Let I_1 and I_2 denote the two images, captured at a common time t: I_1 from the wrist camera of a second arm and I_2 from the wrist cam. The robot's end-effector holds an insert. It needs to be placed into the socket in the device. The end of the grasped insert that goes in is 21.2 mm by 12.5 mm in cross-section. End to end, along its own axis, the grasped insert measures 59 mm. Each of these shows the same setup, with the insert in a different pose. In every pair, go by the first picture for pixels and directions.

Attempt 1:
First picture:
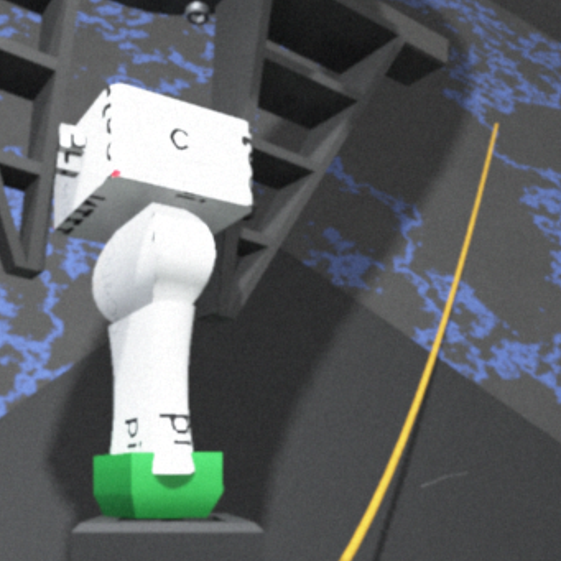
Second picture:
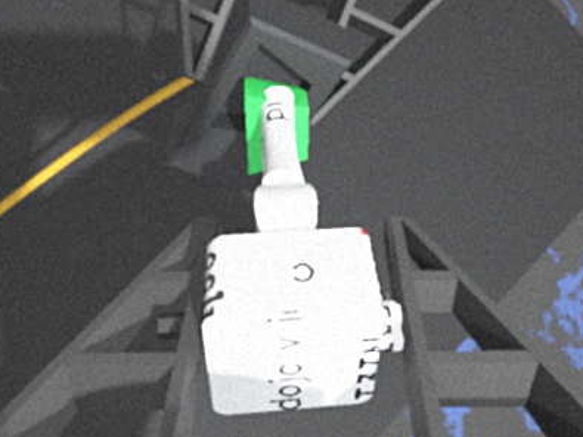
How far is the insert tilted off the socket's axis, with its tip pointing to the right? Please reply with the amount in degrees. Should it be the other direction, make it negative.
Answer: 0
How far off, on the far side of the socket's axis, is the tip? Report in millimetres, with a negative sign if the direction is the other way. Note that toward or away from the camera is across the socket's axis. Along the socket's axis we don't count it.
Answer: 1.0
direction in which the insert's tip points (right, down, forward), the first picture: [0.00, 0.99, -0.12]
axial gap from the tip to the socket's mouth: 0.2 mm

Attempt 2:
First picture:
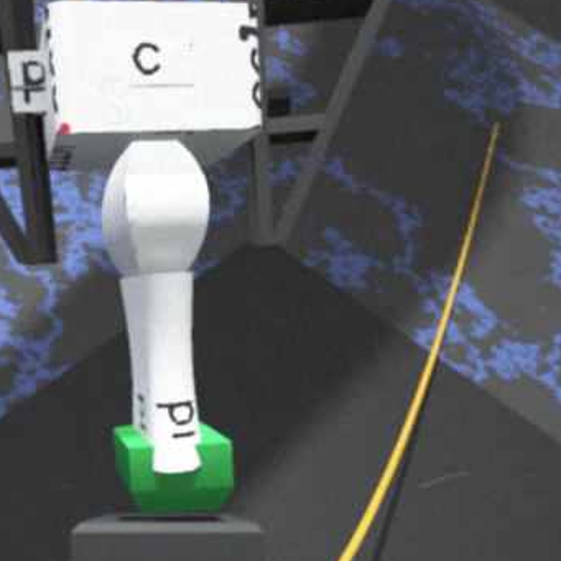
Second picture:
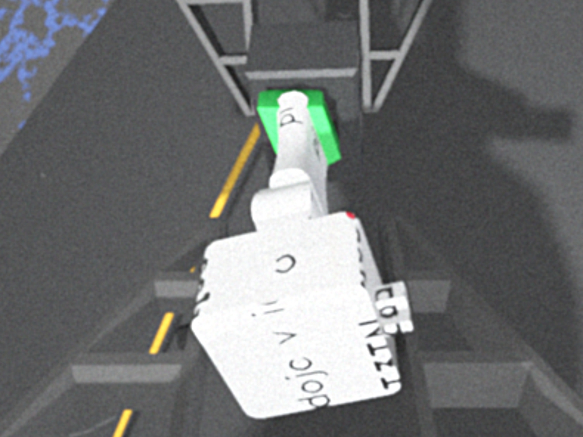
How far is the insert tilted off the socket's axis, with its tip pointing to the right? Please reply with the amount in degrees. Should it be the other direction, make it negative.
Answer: 4
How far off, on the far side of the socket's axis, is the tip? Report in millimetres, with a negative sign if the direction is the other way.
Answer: -6.4
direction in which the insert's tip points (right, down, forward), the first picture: [0.07, 0.98, 0.17]
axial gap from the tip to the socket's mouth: 3.3 mm

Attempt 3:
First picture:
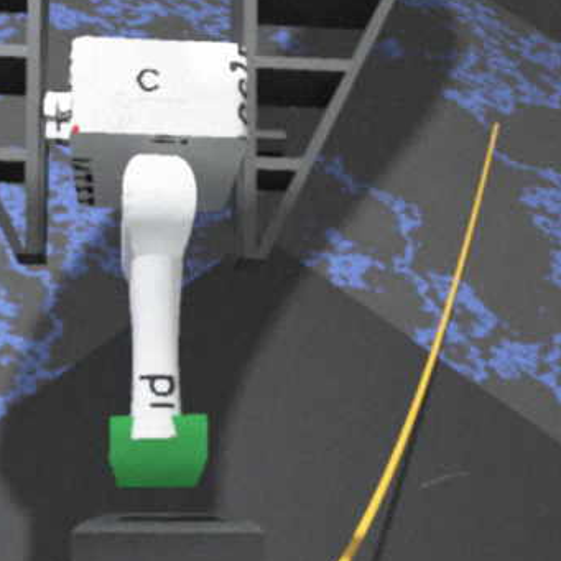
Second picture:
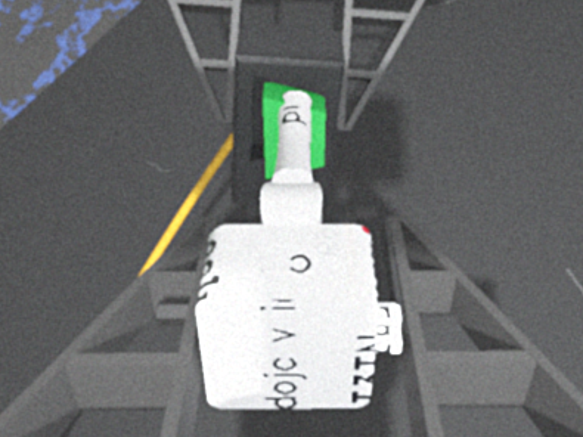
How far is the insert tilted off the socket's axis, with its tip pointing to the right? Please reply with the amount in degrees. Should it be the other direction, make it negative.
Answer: 0
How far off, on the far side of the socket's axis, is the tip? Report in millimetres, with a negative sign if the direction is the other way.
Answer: -5.4
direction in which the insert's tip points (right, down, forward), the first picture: [0.00, 0.99, -0.12]
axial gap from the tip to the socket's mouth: 4.6 mm

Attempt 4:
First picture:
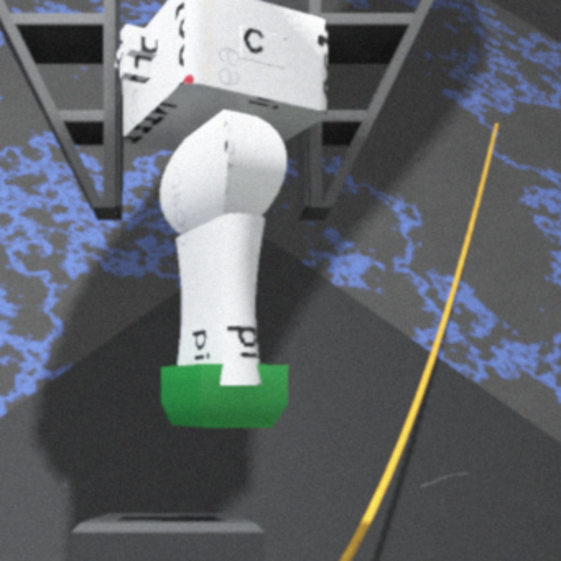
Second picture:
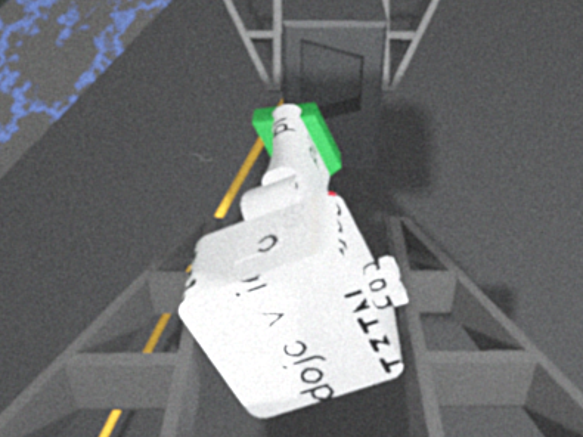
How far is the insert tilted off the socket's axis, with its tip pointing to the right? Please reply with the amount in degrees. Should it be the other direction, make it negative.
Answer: -1
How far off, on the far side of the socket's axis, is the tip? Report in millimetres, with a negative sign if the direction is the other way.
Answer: 3.8
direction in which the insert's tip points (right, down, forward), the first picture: [-0.01, 1.00, 0.01]
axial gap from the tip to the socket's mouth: 14.1 mm
